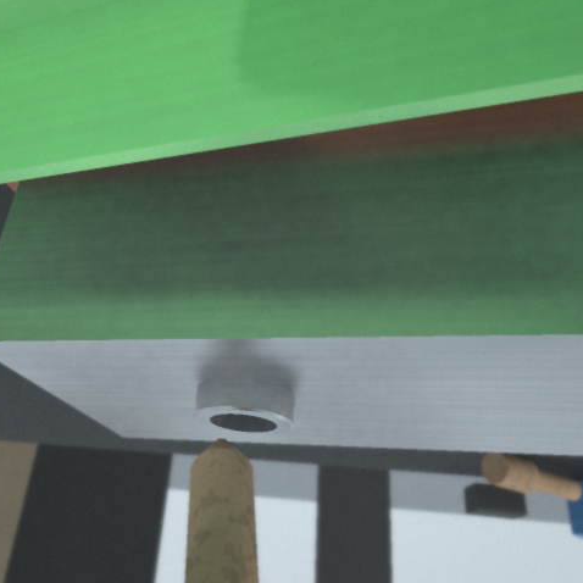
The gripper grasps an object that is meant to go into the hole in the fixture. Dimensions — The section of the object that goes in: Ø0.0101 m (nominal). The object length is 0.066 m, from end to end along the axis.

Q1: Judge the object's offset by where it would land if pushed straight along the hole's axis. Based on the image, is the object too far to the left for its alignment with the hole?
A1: Yes
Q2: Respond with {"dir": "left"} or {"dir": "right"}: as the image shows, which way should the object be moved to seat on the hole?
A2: {"dir": "right"}
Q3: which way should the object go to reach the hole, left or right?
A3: right
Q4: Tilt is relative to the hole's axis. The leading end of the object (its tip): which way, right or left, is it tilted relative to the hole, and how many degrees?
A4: Left, 5.0°
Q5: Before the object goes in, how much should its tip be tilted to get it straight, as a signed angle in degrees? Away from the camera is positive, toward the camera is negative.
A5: -32.4°
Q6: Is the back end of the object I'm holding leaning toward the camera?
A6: Yes.
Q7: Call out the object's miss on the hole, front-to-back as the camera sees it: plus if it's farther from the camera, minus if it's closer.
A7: +1.3 mm
